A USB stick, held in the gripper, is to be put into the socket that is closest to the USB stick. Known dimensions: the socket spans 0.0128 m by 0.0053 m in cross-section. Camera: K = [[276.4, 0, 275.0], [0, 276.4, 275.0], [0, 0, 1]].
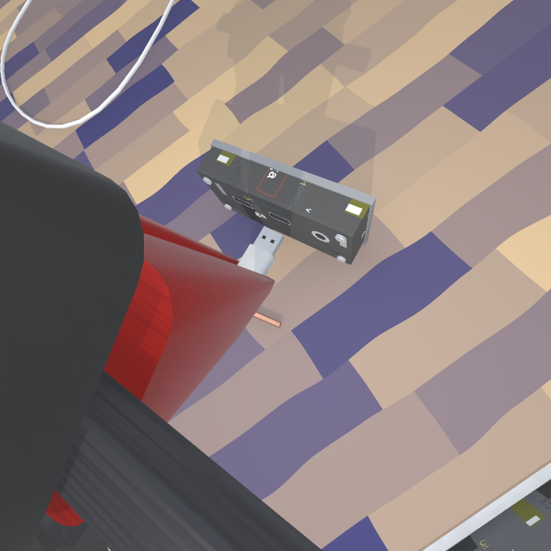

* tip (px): (274, 231)
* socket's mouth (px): (279, 218)
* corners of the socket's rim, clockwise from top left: (268, 212), (288, 220), (290, 225), (271, 216)
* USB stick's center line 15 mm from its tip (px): (260, 255)
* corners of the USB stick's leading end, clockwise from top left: (264, 225), (283, 234), (284, 238), (265, 228)
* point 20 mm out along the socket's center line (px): (261, 249)
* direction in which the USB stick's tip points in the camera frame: [0.50, -0.86, 0.12]
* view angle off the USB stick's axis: 76°
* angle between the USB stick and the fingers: 74°
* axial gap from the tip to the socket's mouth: 8 mm
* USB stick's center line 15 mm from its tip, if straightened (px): (260, 255)
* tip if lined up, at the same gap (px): (271, 231)
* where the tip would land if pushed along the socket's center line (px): (282, 218)

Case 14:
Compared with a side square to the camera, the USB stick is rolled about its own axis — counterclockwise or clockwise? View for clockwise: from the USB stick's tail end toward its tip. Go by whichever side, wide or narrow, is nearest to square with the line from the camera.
counterclockwise

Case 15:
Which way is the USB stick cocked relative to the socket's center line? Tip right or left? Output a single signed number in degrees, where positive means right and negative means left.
0

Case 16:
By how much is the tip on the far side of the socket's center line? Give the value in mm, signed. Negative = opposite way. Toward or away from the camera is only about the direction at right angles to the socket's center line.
-3

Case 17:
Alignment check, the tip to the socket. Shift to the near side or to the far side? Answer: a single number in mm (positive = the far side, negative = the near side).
+3

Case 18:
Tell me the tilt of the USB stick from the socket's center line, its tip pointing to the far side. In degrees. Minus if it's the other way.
0

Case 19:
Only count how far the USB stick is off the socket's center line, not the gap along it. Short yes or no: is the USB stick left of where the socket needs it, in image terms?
No

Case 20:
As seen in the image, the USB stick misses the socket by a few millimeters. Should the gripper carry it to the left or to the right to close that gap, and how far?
To the left, 1 mm
